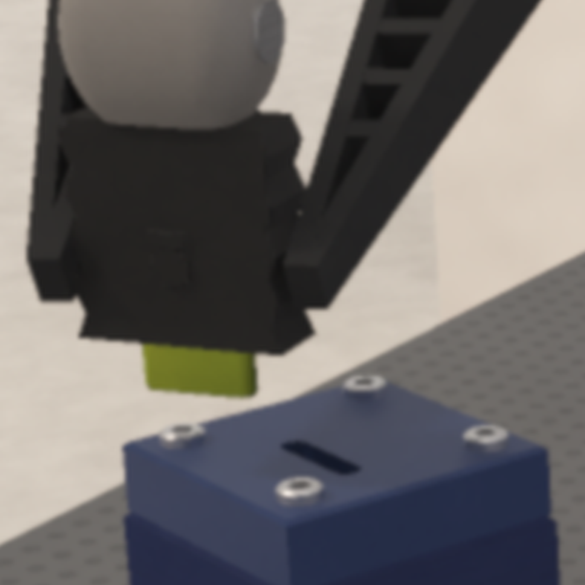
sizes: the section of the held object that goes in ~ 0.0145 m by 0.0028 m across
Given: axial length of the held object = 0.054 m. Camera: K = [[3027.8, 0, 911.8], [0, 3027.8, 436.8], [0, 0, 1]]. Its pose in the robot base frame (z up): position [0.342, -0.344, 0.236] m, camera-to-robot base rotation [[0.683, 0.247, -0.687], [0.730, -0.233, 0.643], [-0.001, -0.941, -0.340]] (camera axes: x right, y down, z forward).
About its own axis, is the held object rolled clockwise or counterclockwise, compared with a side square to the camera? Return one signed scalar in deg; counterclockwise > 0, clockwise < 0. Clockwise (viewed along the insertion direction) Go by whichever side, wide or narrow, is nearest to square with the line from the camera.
-29
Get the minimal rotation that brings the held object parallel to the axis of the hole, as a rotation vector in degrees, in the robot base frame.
[0, 0, 0]
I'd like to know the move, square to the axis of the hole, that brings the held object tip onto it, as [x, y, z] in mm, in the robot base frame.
[-0.9, 16.0, 0.0]
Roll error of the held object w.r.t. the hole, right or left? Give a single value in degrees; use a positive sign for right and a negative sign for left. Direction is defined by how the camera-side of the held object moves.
+32
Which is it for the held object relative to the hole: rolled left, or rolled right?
Right
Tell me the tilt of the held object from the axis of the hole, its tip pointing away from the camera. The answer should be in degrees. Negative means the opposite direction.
0
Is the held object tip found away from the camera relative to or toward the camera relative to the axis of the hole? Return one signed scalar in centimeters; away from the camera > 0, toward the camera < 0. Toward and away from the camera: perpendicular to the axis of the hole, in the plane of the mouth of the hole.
-0.88
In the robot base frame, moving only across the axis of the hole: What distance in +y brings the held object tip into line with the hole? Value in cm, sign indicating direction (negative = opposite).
+1.60
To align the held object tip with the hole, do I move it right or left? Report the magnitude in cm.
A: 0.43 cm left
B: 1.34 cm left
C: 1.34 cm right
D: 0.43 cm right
C
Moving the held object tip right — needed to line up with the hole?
Yes
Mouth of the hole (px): [320, 457]
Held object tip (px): [202, 391]
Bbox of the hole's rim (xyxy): [275, 439, 366, 476]
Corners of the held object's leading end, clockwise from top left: [145, 389], [156, 383], [259, 392], [248, 399]
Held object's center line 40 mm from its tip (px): [174, 58]
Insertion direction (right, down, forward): [0.00, 0.94, 0.34]
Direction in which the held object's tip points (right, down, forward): [0.00, 0.94, 0.34]
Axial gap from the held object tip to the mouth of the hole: 1.26 cm
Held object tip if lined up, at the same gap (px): [313, 360]
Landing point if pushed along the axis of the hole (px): [210, 490]
